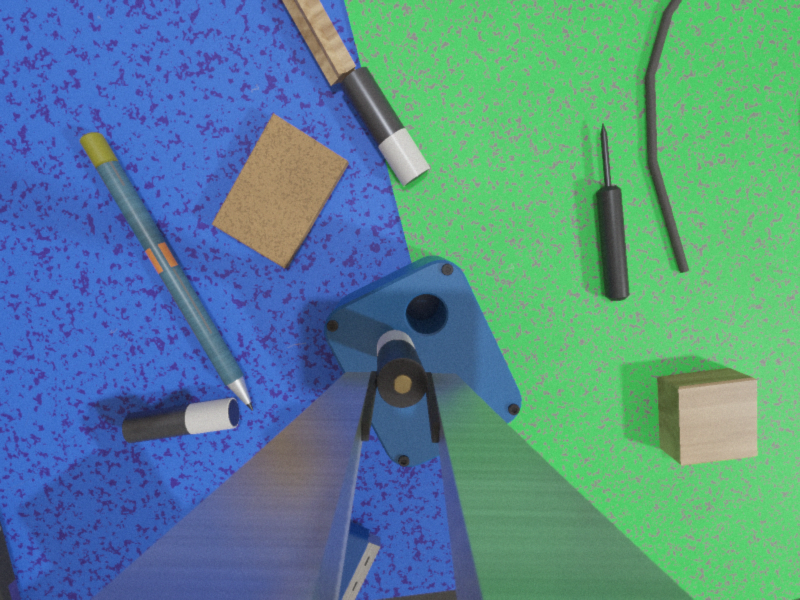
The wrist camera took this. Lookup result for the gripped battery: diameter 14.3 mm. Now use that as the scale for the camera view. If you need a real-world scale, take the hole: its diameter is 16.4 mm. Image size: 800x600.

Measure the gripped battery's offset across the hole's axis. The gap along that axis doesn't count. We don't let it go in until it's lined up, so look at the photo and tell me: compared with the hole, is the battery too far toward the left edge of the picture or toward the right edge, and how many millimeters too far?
Toward the left edge, 12.5 mm
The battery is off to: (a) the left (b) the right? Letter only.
a
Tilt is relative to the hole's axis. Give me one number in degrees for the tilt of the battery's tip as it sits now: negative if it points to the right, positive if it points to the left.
+2°
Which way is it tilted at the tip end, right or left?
left
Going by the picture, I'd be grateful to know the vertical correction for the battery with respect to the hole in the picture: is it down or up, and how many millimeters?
Up, 12.5 mm
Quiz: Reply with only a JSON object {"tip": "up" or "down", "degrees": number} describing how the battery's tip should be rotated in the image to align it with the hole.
{"tip": "up", "degrees": 4}
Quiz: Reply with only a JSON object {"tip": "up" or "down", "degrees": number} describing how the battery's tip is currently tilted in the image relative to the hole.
{"tip": "down", "degrees": 4}
